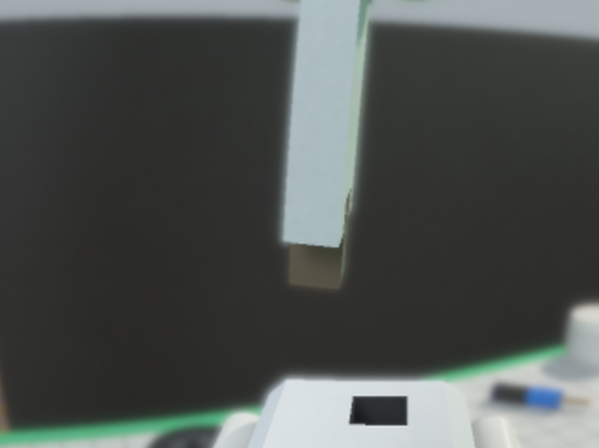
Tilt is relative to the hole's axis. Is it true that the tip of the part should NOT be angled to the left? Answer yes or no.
yes
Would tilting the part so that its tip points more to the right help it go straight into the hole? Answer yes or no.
yes
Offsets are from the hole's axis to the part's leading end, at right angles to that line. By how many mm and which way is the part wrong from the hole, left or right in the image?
5.6 mm left
